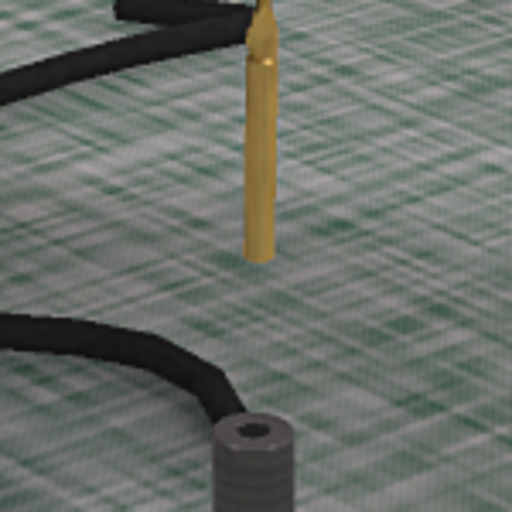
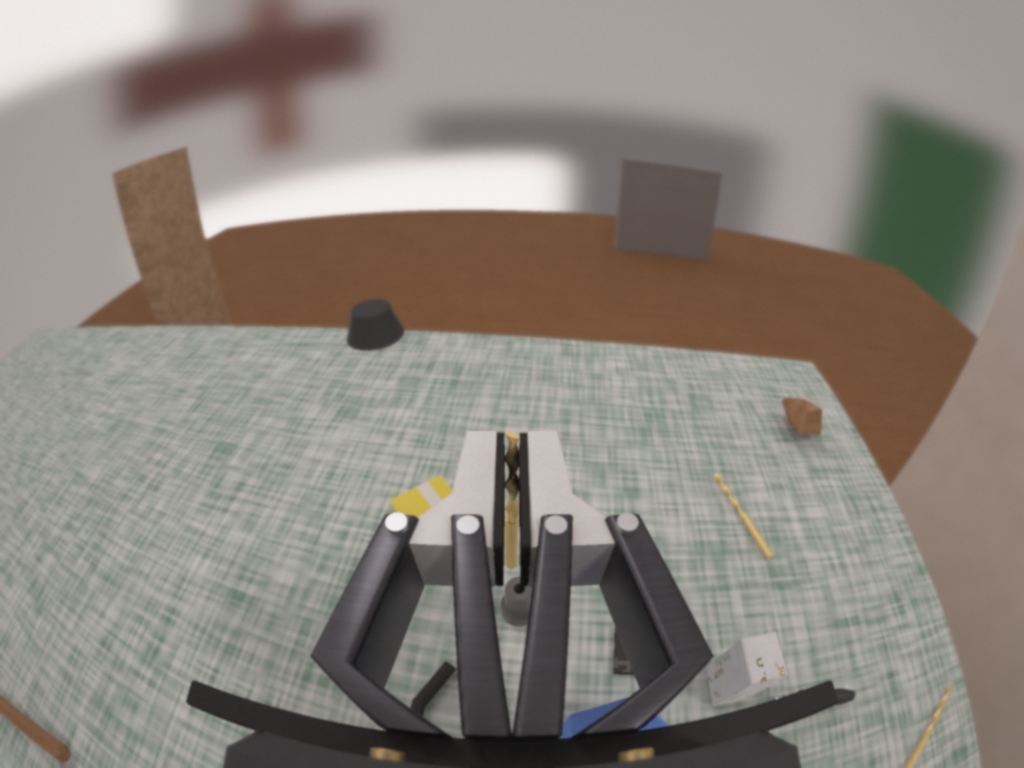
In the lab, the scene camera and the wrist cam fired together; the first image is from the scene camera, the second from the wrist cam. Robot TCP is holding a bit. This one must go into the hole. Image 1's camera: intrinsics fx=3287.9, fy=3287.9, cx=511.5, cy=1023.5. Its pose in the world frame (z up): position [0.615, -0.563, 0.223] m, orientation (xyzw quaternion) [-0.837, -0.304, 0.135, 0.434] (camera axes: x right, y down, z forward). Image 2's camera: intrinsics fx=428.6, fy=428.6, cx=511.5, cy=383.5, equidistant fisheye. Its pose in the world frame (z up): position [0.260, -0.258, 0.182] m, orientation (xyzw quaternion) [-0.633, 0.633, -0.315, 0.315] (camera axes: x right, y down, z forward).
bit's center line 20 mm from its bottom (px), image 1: (261, 113)
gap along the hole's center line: 23 mm

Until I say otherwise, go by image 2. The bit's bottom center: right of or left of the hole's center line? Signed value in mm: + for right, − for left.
-3
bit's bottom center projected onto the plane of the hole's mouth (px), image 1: (260, 419)
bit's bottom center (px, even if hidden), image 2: (511, 564)
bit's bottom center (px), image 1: (258, 257)
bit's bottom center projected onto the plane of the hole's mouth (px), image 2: (511, 592)

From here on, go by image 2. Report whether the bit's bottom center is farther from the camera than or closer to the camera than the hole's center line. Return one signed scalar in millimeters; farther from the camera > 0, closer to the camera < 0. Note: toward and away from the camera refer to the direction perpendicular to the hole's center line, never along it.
-2

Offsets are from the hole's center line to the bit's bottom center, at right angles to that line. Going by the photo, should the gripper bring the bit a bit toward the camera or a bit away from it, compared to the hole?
A bit away from the camera, 2 mm.
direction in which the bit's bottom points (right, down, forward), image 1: [-0.06, 0.79, 0.61]

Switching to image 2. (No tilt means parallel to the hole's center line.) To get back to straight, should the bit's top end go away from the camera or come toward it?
Toward
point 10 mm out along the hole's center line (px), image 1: (252, 361)
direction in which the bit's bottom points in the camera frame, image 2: [0.00, 0.82, 0.57]
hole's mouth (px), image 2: (519, 588)
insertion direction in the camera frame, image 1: [-0.04, 0.81, 0.59]
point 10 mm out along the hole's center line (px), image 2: (519, 577)
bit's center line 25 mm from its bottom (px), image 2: (511, 523)
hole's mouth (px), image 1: (253, 429)

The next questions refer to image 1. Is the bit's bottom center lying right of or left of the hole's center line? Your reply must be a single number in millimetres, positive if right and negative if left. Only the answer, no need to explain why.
1

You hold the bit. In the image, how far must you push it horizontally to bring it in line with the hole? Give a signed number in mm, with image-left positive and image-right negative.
+1 mm

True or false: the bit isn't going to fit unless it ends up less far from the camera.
True

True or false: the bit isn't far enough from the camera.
False

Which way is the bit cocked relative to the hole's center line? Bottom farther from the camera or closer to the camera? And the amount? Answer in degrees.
2 degrees farther

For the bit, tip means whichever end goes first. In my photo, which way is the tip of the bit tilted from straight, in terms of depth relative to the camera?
Away from the camera
